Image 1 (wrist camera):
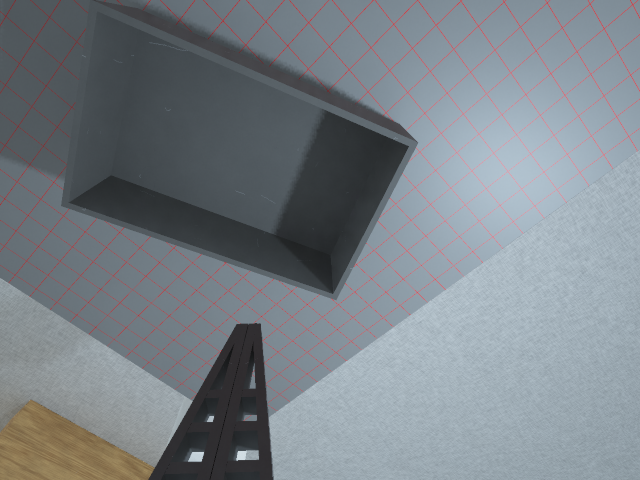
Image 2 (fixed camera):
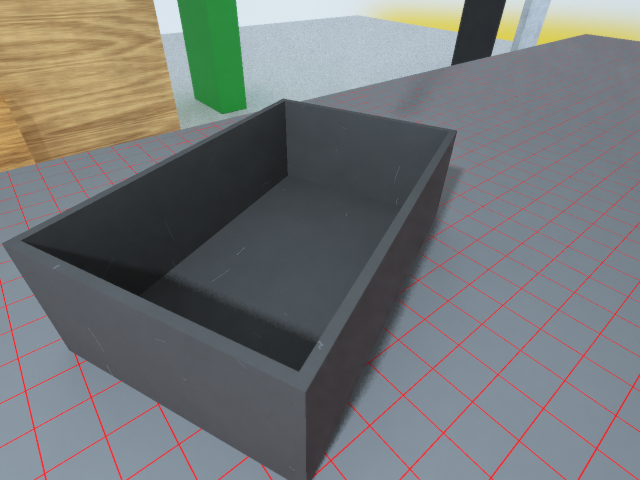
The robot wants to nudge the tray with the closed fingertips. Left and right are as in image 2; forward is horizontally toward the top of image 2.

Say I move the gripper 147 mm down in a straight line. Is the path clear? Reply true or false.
true
